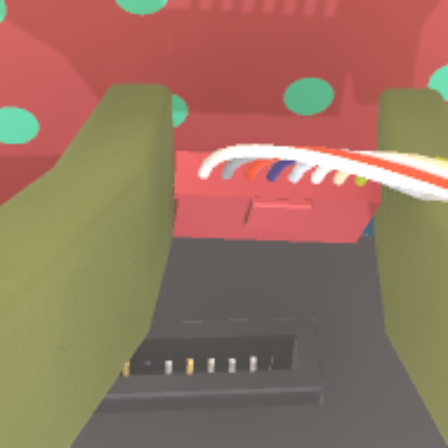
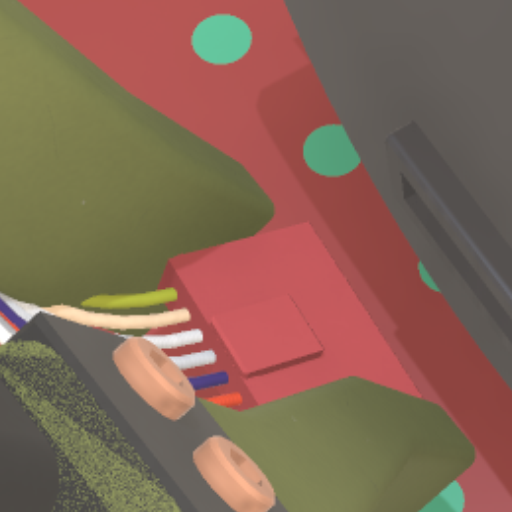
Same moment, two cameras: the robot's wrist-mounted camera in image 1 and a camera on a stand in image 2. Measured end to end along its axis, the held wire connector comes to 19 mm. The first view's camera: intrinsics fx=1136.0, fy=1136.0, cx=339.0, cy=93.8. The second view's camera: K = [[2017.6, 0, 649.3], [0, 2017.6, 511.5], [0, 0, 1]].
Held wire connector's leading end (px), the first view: [265, 223]
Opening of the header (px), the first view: [201, 355]
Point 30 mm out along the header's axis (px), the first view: [210, 210]
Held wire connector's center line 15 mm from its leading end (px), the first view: [278, 187]
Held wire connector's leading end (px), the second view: [361, 323]
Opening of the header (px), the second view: [470, 276]
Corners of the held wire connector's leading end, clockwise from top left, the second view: [310, 221], [427, 401], [412, 427], [298, 249]
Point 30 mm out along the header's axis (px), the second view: [233, 415]
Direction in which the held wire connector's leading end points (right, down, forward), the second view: [0.74, -0.31, 0.59]
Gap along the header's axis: 9.7 mm
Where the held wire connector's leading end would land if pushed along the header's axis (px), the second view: [430, 283]
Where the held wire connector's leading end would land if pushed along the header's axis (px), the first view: [260, 265]
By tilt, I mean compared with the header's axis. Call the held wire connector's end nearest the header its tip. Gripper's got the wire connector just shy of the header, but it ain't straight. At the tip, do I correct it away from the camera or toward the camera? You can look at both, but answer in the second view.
Toward
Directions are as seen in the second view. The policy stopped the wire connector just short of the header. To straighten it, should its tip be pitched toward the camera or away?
Its tip should be pitched toward the camera.
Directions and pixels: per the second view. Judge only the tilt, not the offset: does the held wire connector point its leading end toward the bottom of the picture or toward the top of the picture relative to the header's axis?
Down
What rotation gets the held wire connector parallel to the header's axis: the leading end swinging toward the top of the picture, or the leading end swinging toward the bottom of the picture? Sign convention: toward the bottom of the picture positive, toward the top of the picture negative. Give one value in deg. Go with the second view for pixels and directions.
-11
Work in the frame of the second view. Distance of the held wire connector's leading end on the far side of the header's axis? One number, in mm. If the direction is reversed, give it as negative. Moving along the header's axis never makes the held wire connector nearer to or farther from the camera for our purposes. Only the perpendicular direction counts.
18.7
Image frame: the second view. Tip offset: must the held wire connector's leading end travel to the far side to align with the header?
No
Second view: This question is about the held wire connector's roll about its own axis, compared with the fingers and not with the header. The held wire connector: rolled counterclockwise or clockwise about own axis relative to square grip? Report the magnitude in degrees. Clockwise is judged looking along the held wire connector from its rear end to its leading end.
Counterclockwise, 1 degree
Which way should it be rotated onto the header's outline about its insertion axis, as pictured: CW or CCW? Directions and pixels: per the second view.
CCW
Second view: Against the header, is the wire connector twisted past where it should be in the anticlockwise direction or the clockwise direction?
clockwise
